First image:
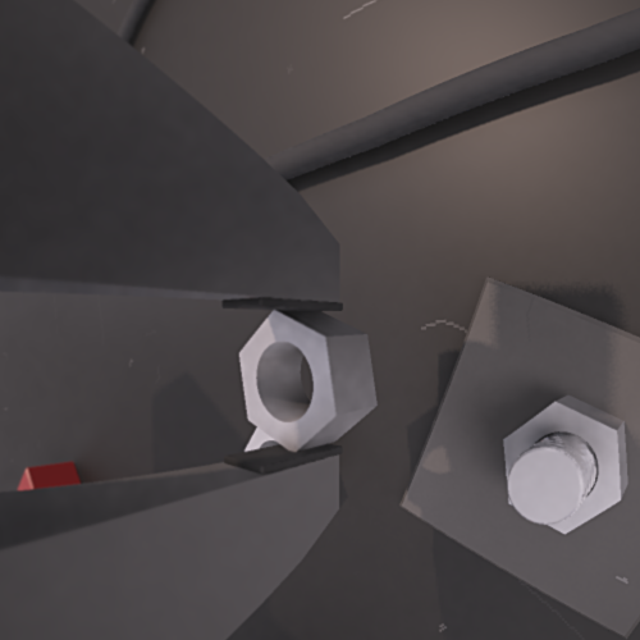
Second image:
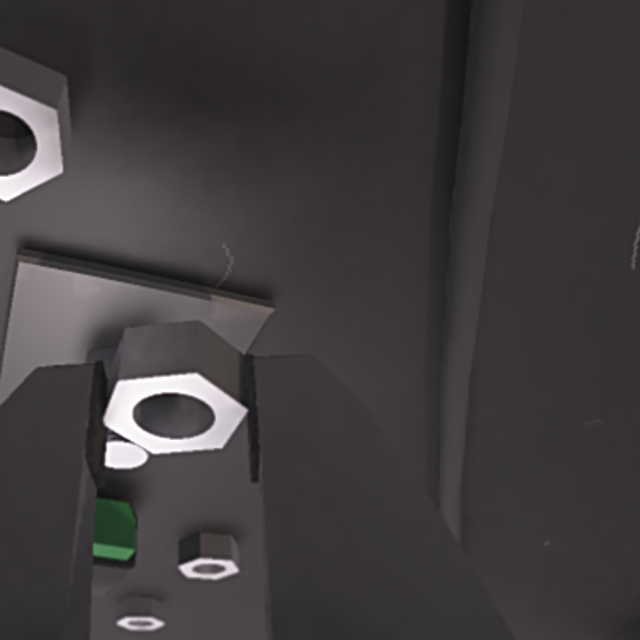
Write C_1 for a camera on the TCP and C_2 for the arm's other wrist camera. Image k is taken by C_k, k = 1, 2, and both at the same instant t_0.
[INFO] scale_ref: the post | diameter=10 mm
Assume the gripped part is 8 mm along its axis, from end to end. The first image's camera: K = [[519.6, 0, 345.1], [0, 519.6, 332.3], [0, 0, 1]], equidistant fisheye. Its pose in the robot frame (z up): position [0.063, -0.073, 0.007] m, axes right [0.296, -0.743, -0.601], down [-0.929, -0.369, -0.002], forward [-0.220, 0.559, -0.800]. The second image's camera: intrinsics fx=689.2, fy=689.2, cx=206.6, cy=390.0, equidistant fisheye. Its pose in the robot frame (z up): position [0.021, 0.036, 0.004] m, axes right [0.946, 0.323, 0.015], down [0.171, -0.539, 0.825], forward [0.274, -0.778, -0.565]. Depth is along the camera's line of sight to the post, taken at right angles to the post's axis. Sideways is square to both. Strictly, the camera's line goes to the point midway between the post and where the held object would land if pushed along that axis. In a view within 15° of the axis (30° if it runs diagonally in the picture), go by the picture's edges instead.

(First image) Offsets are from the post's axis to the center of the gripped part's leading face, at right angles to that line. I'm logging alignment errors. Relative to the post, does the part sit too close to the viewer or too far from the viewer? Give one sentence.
It sits too far from the viewer.
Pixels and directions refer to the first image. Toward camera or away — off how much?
23.3 mm away from the camera.
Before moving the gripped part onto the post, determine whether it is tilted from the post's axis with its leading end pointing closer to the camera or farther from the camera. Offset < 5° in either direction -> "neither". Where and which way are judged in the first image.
neither
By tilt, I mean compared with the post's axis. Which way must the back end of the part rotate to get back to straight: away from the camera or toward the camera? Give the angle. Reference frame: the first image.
Toward the camera, 2.8°
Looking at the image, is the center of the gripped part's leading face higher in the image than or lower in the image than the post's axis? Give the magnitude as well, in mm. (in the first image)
22.4 mm higher
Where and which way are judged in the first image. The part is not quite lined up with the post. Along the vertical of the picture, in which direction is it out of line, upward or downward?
Upward
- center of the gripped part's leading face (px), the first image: (327, 375)
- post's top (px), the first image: (543, 487)
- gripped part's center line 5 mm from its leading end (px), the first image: (302, 379)
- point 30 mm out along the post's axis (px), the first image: (422, 596)
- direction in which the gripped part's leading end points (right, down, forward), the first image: [0.63, -0.04, 0.78]
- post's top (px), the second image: (120, 455)
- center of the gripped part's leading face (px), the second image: (176, 362)
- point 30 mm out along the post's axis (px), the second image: (112, 627)
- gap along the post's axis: 3.2 mm
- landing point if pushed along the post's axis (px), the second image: (177, 343)
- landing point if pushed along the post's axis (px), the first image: (341, 373)
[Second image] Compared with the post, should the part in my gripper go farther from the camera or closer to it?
It should go farther from the camera.
